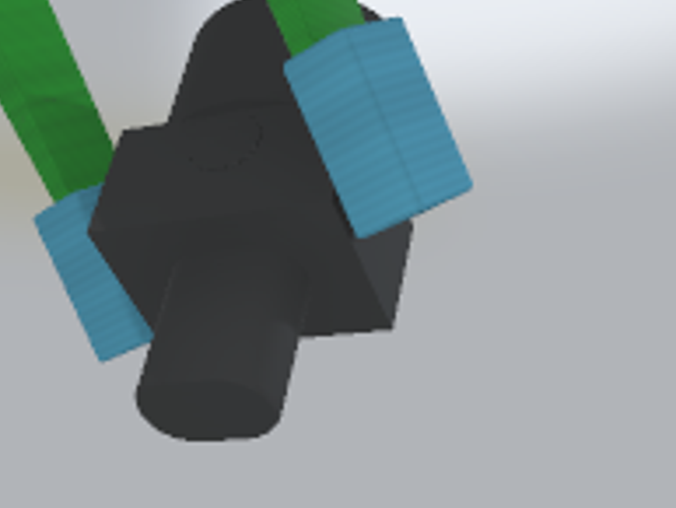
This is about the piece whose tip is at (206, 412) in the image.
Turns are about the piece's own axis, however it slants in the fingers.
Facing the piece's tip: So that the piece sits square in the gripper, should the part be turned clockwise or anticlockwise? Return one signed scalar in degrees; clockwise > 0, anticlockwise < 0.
-22.2
